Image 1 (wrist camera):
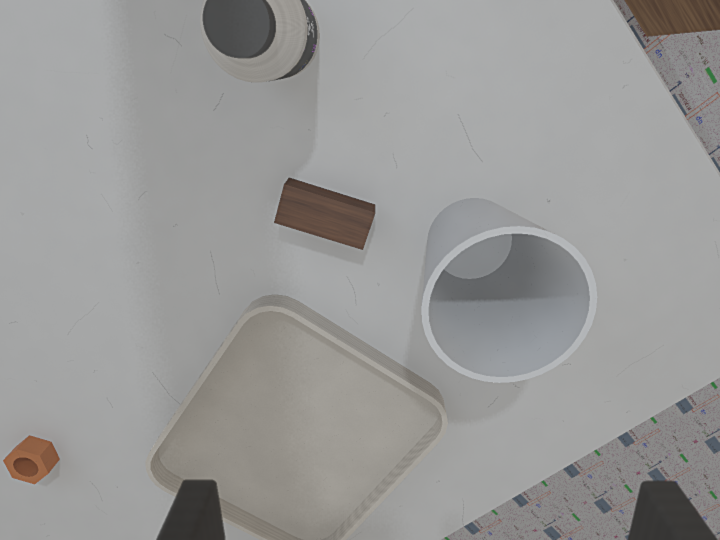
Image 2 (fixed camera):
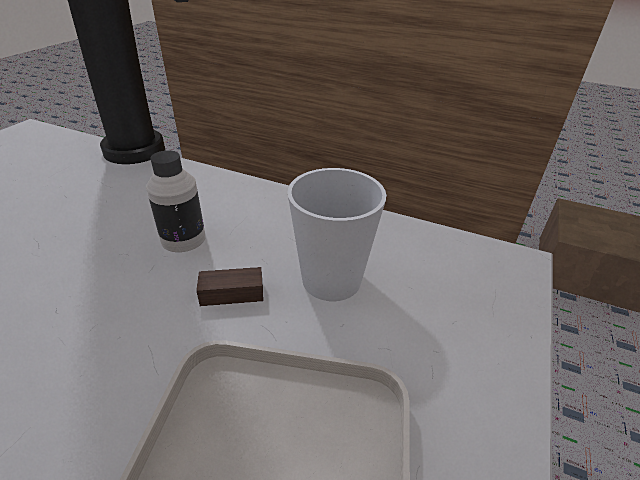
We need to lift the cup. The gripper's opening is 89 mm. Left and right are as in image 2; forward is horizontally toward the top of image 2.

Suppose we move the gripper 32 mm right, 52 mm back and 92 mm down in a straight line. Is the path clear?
Yes
